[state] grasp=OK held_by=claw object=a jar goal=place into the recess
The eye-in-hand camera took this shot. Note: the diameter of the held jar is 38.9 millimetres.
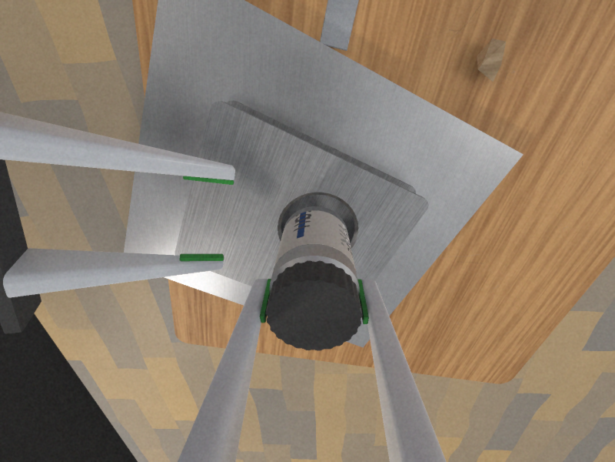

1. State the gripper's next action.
It's lined up and straight, so push it straight in.

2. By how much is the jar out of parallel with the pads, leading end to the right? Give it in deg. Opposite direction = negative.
0
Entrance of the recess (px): (317, 230)
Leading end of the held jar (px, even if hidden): (315, 234)
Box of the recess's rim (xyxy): [280, 195, 354, 261]
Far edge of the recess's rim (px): (317, 261)
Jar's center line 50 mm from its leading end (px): (314, 287)
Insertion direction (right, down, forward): [0.04, -0.46, 0.89]
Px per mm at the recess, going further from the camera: 1.4
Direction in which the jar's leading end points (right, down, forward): [0.04, -0.46, 0.89]
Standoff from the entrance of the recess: 3.2 mm
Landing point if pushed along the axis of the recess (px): (315, 232)
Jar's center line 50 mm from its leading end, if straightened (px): (314, 287)
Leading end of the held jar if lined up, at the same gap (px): (317, 233)
